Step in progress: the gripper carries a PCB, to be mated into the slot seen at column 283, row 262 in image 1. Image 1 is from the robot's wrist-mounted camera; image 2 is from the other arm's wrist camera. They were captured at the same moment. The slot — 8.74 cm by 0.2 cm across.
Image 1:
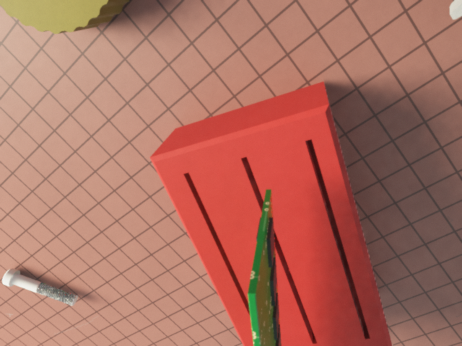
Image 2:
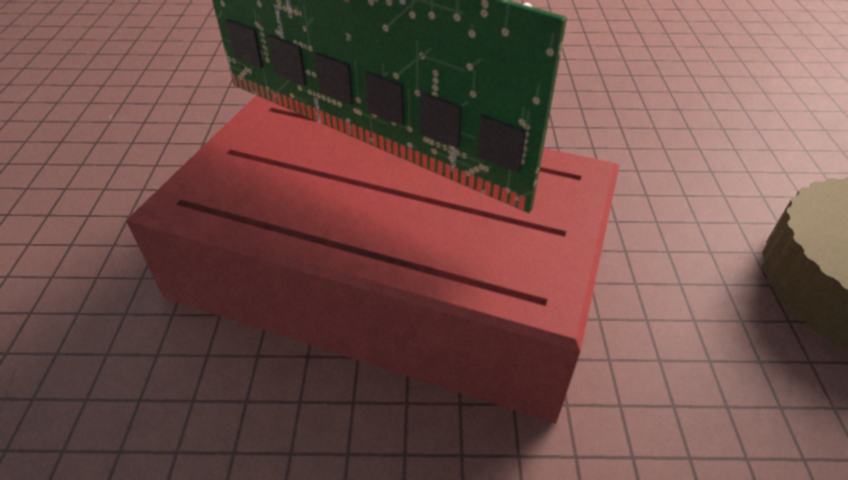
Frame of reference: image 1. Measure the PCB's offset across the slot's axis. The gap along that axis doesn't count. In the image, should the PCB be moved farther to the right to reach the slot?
Yes
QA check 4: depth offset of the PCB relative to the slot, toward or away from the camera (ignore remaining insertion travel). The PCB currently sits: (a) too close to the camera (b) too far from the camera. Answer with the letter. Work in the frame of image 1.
b
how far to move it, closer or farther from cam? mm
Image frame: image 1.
closer, 7 mm
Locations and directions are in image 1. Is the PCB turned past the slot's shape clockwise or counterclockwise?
clockwise
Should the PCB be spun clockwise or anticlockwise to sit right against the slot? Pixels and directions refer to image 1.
anticlockwise
